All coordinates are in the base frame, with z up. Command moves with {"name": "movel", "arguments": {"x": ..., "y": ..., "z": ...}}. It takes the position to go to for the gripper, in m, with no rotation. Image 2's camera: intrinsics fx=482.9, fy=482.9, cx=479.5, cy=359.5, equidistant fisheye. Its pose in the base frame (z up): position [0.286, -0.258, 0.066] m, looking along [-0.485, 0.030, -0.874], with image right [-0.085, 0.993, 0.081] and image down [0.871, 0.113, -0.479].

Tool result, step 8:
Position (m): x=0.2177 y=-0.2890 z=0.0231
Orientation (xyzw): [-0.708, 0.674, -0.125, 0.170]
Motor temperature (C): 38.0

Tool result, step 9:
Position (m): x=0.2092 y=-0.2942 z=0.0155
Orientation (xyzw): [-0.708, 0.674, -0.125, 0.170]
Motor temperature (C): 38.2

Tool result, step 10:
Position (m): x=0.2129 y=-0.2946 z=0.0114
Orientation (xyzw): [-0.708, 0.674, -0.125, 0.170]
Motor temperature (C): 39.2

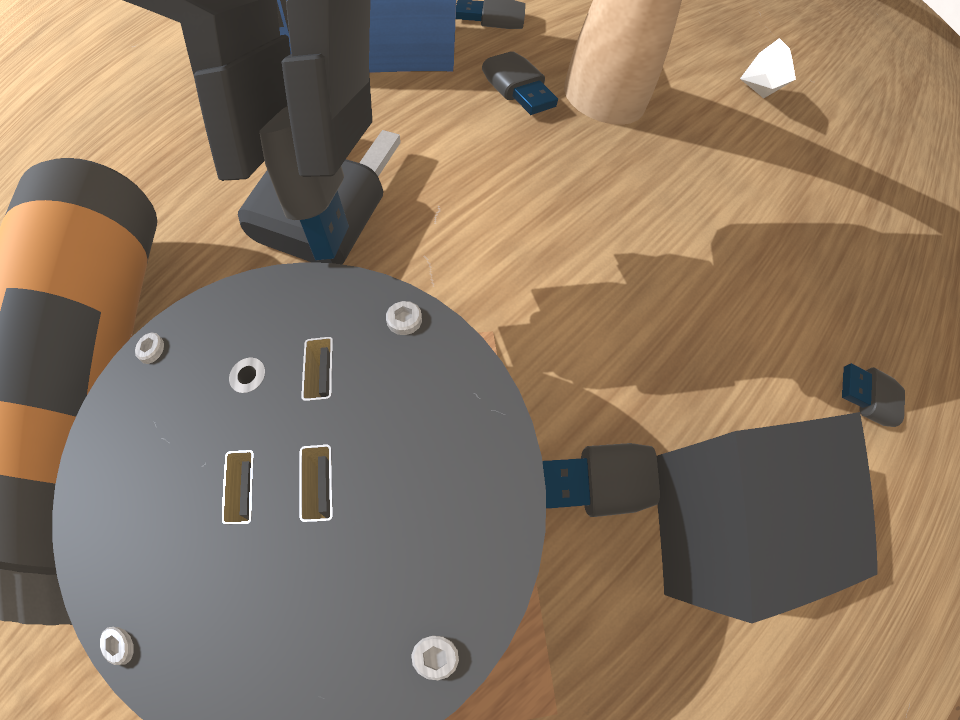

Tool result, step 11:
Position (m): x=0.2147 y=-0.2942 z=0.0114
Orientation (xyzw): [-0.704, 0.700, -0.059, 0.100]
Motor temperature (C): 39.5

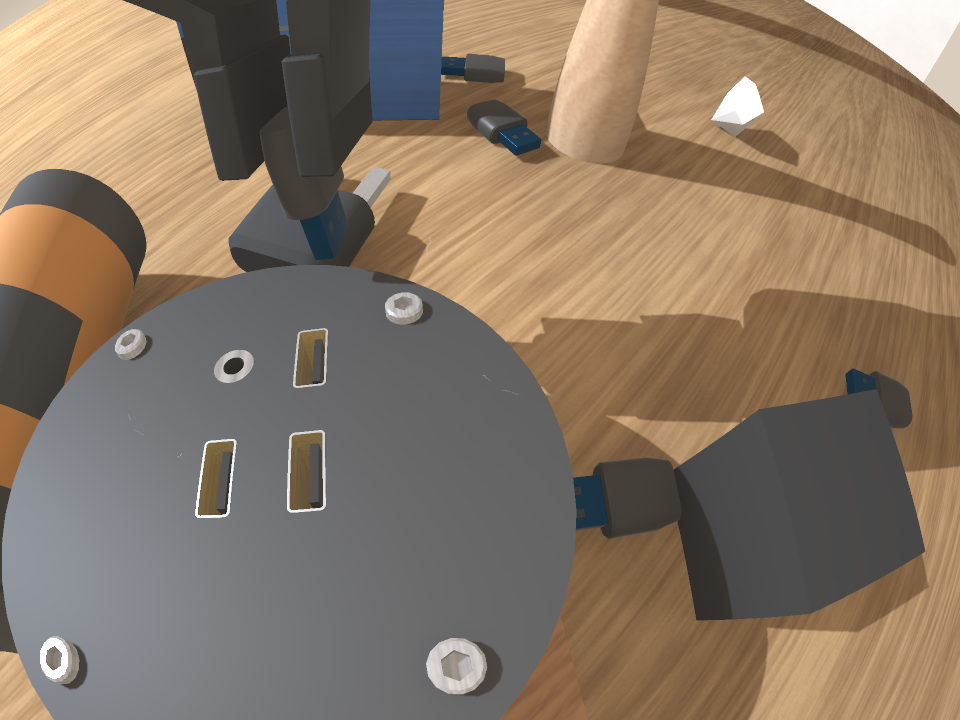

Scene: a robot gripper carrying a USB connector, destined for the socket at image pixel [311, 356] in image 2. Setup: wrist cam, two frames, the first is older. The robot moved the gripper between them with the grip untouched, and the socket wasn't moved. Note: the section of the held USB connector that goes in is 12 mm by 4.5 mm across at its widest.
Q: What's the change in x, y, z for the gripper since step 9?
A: x=0.0055 y=0.0000 z=-0.0041
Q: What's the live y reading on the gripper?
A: -0.2942 m
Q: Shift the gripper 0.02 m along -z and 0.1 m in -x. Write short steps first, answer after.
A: Now at x=0.2147 y=-0.2942 z=0.0114
Move by x=-0.1000 y=0.0000 z=-0.0200
x: 0.2147 - 0.1000 = 0.1147
y: -0.2942 + 0.0000 = -0.2942
z: 0.0114 - 0.0200 = -0.0086
Answer: {"name": "movel", "arguments": {"x": 0.1147, "y": -0.2942, "z": -0.0086}}
